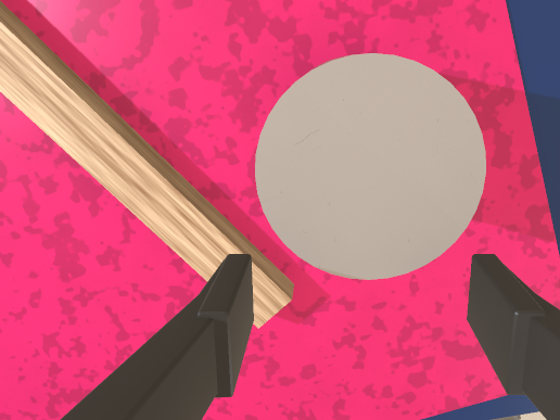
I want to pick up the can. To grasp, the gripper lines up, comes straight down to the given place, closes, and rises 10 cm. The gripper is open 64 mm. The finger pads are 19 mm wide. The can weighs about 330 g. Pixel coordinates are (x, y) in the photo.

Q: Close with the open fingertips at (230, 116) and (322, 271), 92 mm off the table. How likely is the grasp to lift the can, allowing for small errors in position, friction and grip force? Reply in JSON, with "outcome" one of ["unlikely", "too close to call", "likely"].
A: {"outcome": "unlikely"}
